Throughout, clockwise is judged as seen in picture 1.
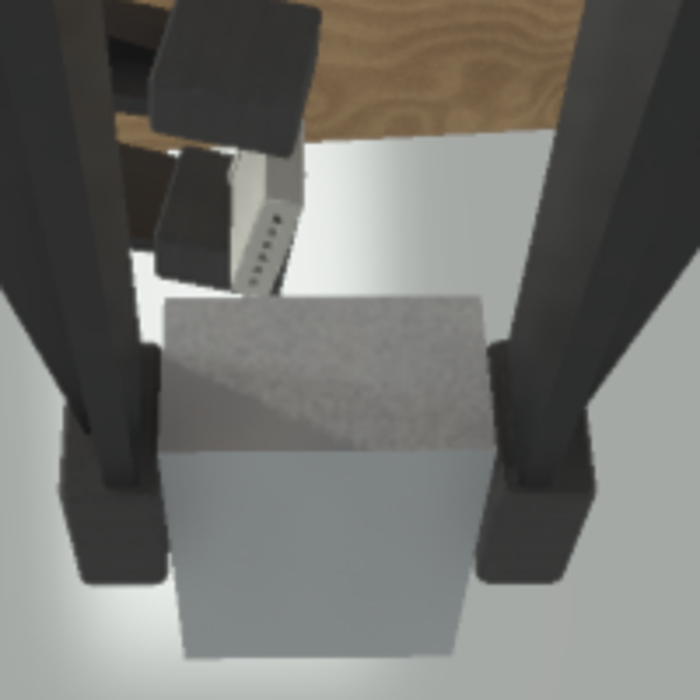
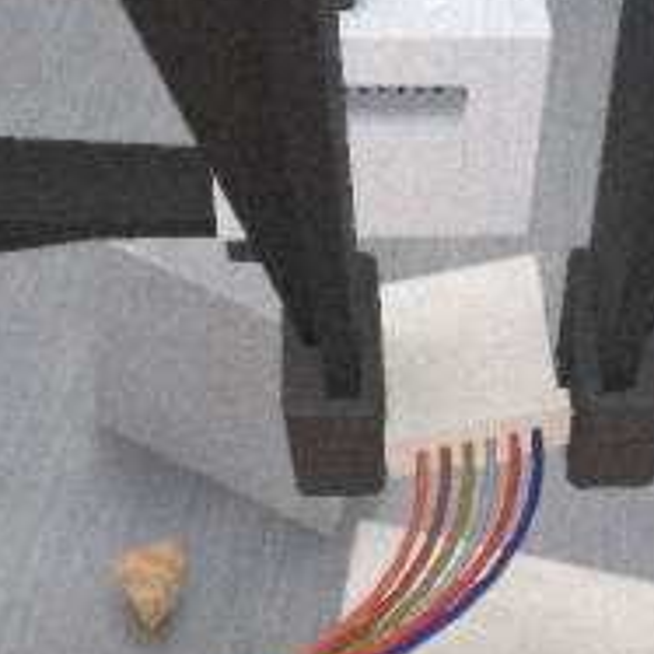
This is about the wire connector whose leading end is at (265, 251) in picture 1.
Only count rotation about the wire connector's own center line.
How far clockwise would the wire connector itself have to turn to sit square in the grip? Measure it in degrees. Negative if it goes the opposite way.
-12
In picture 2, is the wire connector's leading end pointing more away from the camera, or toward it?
away
